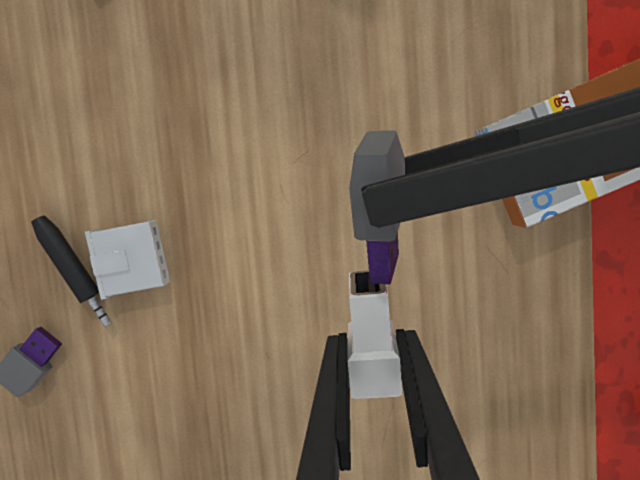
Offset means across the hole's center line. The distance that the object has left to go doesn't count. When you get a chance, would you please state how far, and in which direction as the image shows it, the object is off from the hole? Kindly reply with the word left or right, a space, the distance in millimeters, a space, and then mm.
right 4.2 mm
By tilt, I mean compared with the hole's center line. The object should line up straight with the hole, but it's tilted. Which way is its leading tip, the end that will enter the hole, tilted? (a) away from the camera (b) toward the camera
a
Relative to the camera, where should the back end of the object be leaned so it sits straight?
Away from the camera
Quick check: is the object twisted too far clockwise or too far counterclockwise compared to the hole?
clockwise
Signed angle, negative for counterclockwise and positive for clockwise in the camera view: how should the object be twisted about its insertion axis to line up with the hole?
-15°
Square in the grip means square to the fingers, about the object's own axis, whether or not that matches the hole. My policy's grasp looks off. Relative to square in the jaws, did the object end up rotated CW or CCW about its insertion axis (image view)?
CW
